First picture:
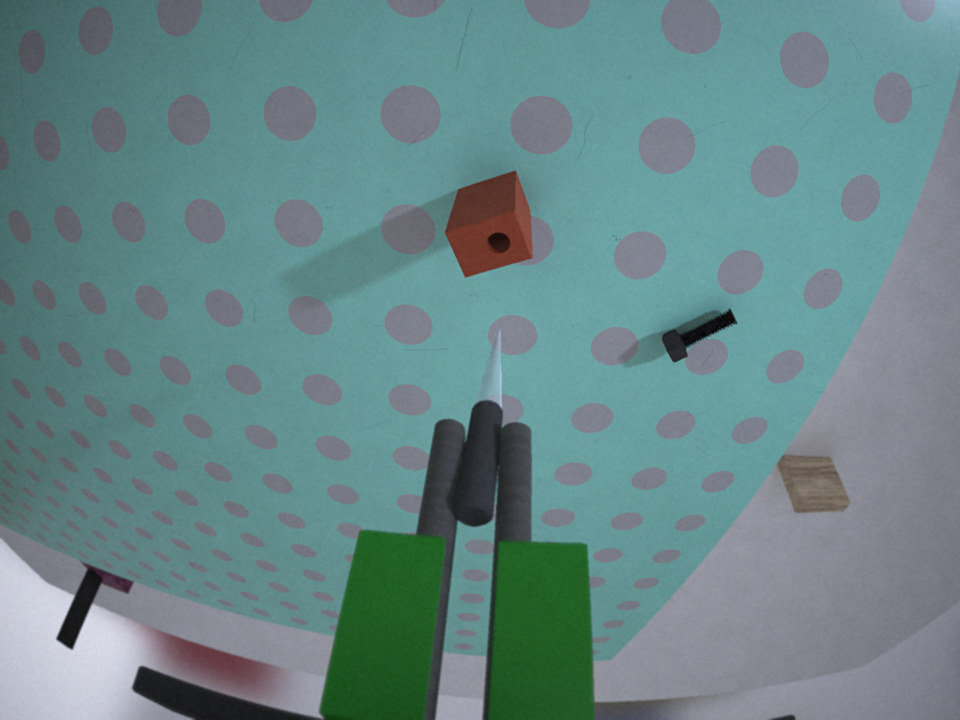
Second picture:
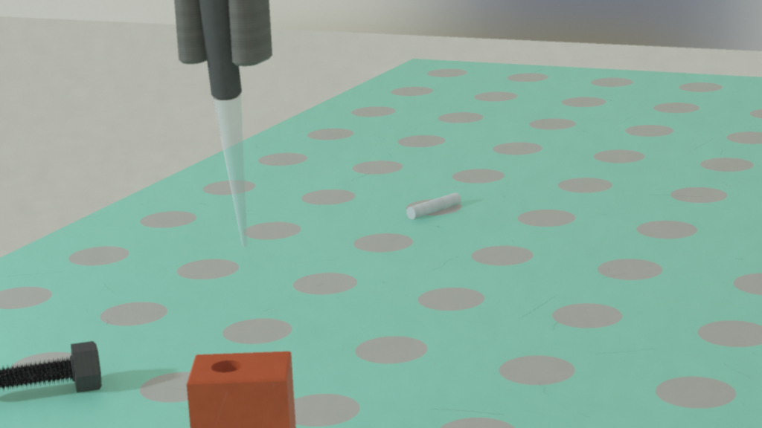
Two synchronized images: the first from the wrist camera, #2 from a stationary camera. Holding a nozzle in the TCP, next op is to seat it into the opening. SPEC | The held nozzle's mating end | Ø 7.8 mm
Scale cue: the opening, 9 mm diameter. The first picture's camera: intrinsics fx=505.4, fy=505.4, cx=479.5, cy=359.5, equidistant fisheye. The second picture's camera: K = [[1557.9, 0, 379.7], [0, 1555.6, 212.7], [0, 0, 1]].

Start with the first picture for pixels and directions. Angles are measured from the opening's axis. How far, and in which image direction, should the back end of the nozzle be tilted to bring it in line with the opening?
1.9° to the right
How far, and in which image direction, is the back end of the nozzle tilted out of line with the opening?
1.9° to the left
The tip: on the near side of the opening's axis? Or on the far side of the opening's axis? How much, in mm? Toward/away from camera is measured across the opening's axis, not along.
Far side, 20 mm
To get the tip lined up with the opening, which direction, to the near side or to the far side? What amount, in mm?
Near side, 20 mm
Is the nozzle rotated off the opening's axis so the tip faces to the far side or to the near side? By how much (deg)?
Far side, 8.5°
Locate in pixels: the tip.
(498, 331)
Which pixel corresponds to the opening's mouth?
(498, 243)
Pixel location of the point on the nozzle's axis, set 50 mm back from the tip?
(486, 416)
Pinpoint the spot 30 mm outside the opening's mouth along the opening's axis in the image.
(495, 282)
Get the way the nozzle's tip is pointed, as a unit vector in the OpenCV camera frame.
[0.09, -0.51, 0.86]
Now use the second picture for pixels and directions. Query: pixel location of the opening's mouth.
(226, 366)
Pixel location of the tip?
(244, 245)
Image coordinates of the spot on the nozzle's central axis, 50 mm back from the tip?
(225, 87)
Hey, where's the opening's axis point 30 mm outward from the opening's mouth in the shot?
(219, 268)
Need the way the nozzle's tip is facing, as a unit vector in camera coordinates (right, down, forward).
[0.07, 0.90, 0.43]
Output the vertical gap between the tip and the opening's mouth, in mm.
30 mm
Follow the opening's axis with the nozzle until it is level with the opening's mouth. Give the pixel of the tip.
(251, 341)
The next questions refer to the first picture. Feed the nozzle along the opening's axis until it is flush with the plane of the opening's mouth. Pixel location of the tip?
(501, 287)
